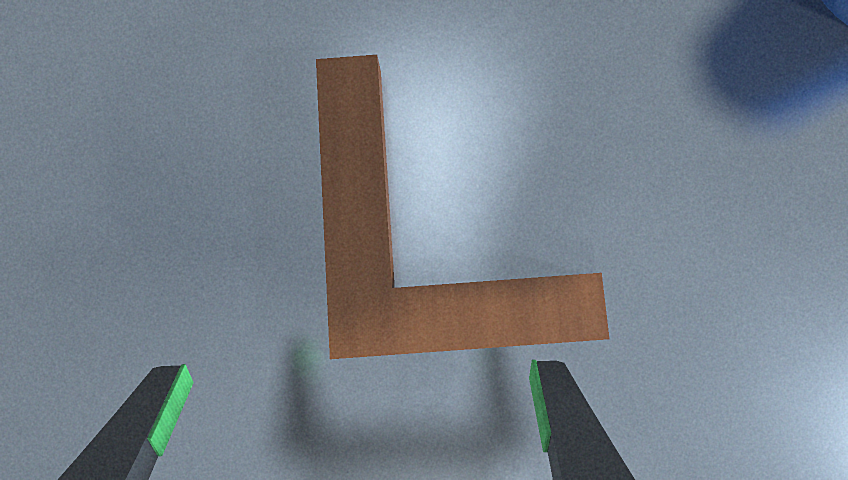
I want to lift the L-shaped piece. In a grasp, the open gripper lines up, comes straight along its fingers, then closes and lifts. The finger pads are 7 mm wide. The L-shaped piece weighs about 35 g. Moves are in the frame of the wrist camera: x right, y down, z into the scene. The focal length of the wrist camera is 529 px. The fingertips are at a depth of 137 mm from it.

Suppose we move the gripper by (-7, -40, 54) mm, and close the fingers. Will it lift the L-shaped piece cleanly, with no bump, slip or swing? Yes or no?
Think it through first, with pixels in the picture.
Open fingertips: (236, 225) and (479, 220)
Their height above the table: 13 mm
Way in: clear.
The fingers overlap it by 5 mm from their tips.
Width at the pads: 22 mm
Once gripped, the pads press on it head-on.
Weight: about 35 g
Center of mass: (412, 247)
The pads can hold that.
Answer: Yes
